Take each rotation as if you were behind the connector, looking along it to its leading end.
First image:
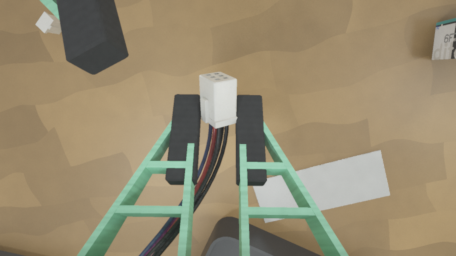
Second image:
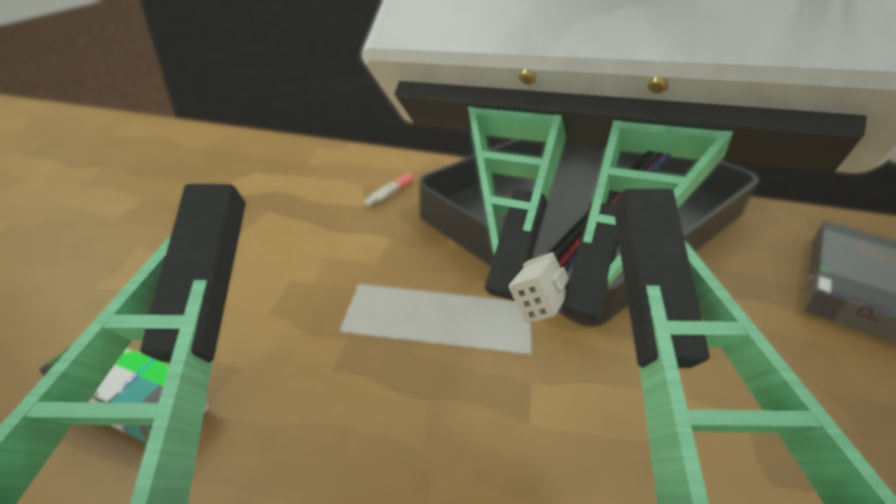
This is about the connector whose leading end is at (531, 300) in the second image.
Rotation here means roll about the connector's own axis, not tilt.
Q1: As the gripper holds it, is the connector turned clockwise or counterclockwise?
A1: clockwise
